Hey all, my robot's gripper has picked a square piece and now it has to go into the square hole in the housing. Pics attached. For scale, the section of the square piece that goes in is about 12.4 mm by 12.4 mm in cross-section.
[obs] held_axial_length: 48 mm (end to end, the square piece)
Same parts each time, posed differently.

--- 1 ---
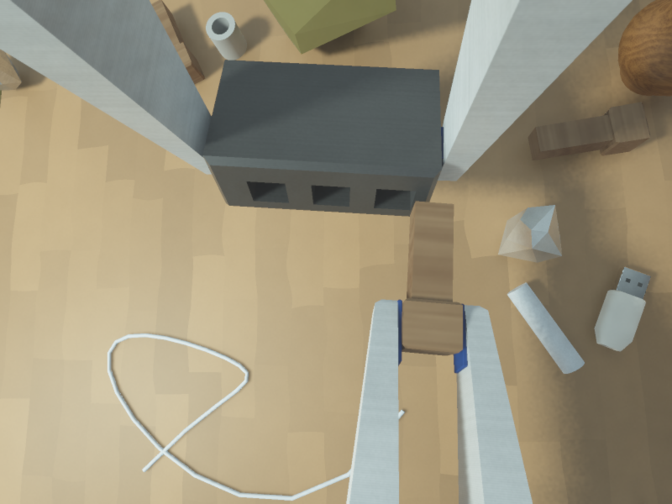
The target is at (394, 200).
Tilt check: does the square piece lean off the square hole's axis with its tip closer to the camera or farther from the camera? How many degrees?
6° closer
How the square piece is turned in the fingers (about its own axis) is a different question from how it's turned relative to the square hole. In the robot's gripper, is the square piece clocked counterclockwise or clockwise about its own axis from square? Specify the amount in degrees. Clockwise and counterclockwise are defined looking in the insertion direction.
0°
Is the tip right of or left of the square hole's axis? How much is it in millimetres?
12 mm right
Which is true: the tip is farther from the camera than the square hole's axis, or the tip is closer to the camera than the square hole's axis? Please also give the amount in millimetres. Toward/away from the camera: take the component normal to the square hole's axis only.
3 mm farther
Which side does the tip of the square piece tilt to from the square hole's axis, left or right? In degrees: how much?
2° right

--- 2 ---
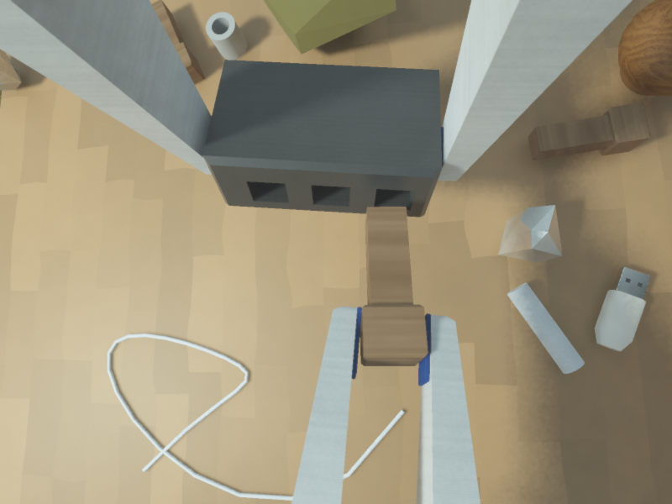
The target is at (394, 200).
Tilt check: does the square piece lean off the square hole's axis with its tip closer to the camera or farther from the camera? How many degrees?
0°
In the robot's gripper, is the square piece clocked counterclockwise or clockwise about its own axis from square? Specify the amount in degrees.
0°
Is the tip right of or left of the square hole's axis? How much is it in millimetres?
3 mm left
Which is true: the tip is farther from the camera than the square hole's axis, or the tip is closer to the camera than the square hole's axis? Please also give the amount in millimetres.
2 mm closer
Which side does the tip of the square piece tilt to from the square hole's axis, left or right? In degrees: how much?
4° left

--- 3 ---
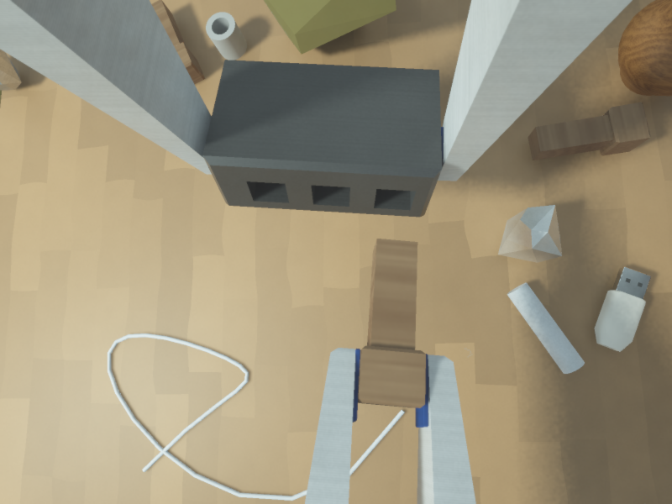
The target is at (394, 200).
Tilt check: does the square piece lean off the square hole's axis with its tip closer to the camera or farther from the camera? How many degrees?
3° closer
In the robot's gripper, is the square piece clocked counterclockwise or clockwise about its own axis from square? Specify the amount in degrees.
0°
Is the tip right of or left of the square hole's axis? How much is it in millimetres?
0 mm
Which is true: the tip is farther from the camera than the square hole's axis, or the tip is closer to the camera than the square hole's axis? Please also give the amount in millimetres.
3 mm closer
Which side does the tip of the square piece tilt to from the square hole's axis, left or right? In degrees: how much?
1° right

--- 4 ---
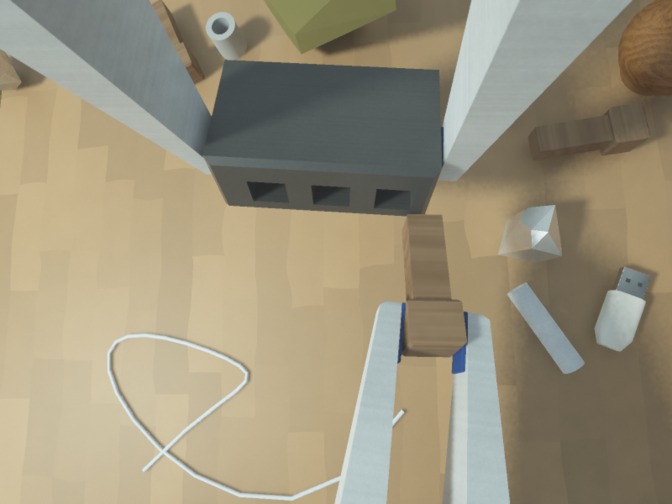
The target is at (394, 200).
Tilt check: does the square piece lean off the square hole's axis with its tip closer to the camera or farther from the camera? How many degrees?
3° farther
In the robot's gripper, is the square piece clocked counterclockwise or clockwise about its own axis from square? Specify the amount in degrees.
0°
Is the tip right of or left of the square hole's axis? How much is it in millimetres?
10 mm right
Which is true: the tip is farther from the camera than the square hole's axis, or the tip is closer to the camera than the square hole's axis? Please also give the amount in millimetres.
16 mm farther
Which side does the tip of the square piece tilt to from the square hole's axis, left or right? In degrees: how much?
4° left

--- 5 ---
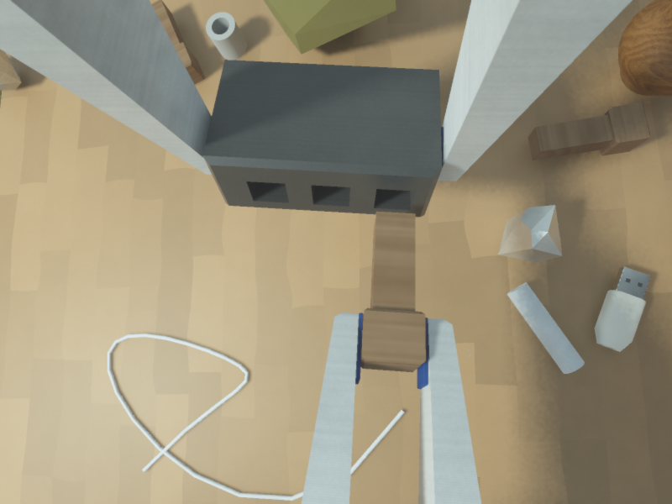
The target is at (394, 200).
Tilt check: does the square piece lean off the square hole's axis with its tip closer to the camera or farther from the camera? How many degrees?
0°
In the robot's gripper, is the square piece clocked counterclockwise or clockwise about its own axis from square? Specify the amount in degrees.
0°
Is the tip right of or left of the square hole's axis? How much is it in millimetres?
0 mm
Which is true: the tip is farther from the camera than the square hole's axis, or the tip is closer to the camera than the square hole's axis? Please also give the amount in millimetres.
0 mm
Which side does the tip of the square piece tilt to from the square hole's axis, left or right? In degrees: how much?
0°
